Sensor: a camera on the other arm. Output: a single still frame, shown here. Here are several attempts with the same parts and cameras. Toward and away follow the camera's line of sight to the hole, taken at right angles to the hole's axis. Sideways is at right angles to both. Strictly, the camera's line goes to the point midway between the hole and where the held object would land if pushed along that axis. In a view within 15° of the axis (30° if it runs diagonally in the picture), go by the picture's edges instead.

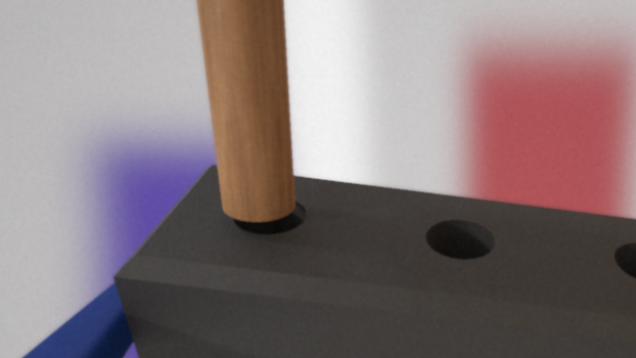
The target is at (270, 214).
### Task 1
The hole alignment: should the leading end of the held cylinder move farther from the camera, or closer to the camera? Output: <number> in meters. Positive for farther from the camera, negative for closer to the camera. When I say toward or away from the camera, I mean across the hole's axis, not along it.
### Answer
0.0006
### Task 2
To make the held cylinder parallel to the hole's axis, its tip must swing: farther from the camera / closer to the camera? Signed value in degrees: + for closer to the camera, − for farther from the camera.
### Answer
-4

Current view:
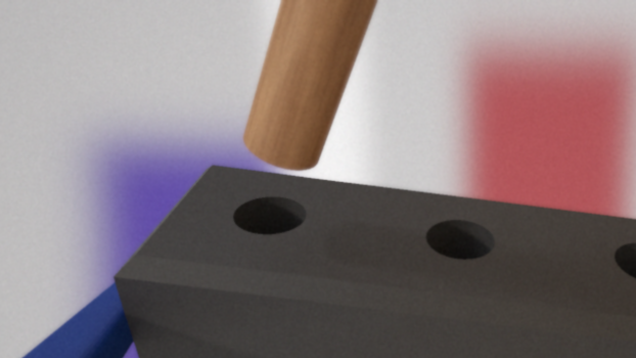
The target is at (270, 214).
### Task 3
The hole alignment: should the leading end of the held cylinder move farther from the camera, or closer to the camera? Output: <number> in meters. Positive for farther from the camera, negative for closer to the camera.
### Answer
0.0038

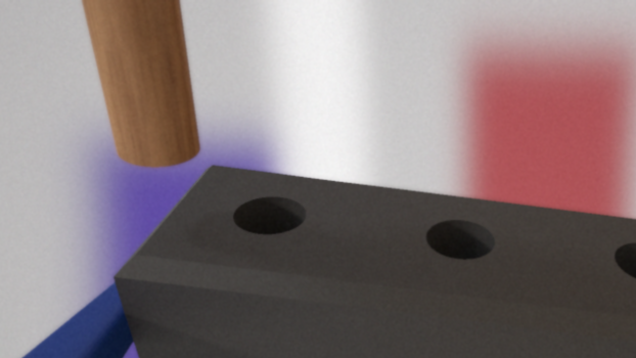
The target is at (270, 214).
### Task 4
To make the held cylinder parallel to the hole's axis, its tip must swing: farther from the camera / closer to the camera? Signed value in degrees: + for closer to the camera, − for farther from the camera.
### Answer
1
